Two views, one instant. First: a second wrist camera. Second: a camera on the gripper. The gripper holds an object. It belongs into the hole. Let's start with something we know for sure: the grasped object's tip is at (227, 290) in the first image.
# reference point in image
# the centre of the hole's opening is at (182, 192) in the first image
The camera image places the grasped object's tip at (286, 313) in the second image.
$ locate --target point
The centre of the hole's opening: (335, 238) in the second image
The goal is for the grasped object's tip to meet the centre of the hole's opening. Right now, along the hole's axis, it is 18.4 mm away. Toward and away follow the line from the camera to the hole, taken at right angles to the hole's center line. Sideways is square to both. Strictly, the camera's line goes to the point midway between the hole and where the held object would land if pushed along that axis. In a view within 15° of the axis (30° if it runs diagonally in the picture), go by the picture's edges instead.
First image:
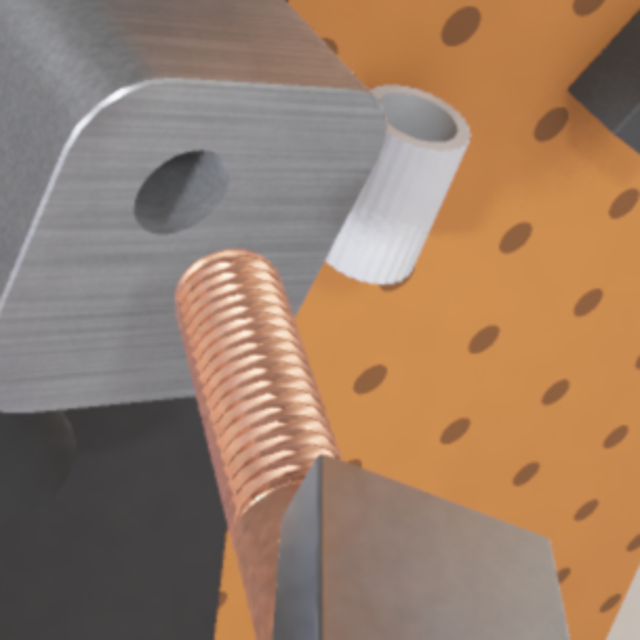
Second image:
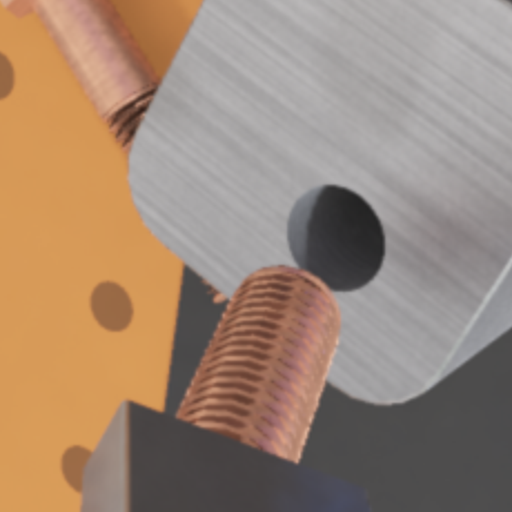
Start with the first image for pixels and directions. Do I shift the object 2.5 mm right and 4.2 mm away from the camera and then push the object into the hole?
Not yet. Tilt the object's back end 12 deg right and 16 deg away from the camera, pivoting on its tip. Then make that move, and guide it straight in.
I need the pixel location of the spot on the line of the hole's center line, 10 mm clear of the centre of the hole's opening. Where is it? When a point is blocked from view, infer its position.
(222, 246)
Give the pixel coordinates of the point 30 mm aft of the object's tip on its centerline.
(284, 488)
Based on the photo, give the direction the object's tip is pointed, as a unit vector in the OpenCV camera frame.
[-0.23, -0.52, 0.82]
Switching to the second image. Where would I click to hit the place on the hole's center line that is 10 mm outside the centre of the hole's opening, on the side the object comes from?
(293, 259)
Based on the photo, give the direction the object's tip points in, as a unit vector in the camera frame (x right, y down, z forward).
[0.27, -0.34, 0.90]
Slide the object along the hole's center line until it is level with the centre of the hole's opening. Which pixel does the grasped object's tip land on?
(364, 269)
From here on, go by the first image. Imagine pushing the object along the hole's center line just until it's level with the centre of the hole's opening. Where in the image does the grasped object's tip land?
(151, 186)
